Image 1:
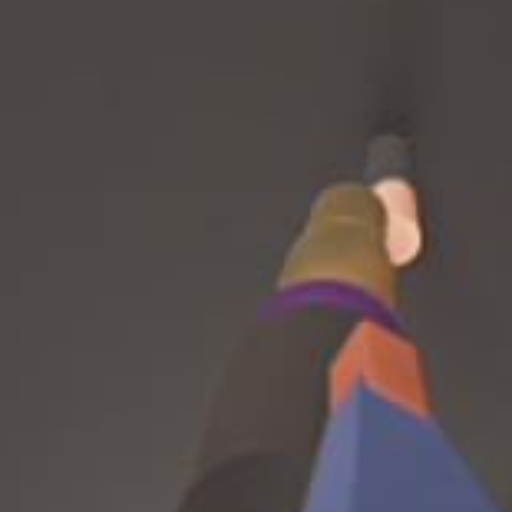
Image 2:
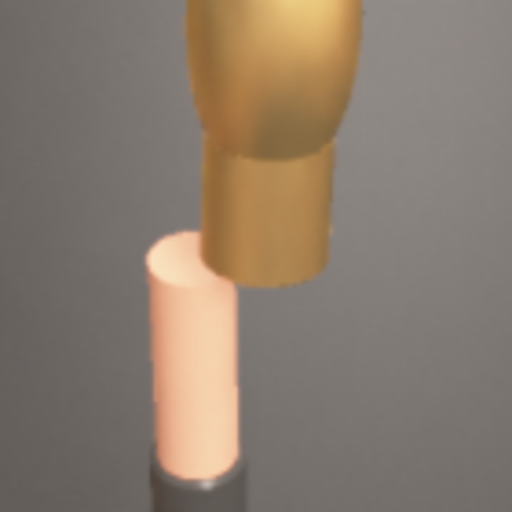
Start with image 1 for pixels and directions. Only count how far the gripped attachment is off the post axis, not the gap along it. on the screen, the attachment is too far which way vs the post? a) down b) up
b
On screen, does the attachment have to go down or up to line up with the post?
Down
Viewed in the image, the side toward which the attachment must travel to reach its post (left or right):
Right
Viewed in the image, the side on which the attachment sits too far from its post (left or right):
Left
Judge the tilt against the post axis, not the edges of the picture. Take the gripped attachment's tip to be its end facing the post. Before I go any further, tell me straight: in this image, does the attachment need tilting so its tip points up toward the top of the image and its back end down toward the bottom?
No
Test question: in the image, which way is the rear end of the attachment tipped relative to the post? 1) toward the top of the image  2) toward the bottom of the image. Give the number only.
2
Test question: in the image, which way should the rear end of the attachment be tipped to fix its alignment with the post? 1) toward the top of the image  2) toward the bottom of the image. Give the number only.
1
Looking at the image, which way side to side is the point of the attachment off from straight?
Right
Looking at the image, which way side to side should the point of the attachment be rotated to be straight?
Left
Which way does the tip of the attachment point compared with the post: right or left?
Right
